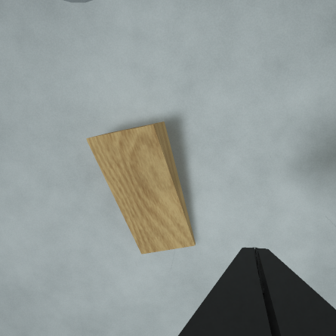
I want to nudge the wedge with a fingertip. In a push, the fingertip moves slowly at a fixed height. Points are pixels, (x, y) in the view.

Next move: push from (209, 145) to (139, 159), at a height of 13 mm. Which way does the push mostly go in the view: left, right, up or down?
left

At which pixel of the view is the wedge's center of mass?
(144, 178)

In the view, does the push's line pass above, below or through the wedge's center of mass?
Above it

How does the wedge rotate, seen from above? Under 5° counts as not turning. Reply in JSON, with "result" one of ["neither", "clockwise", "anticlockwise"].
{"result": "anticlockwise"}
